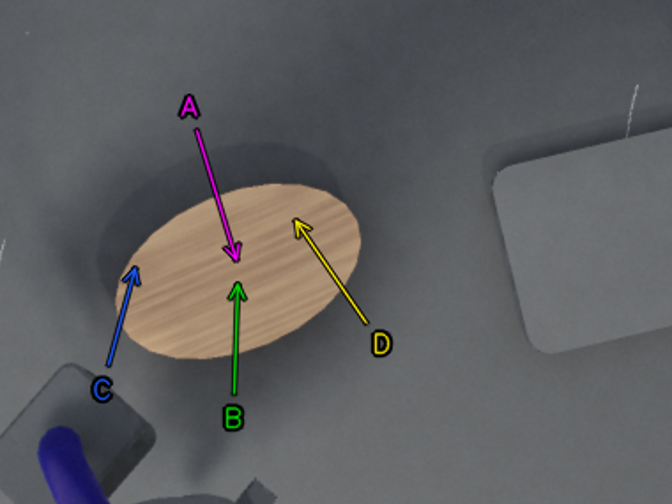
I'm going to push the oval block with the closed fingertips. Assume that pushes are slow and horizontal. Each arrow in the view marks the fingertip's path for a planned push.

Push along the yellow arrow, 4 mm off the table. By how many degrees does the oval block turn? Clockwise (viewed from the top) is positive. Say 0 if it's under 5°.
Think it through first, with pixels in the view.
The push goes from (366, 323) to (296, 221).
In the view, it goes mostly up.
The center of mass is at (238, 271).
The push's line passes right of the center of mass.
Pushing up, right of the center of mass, turns it counterclockwise.
Answer: -28
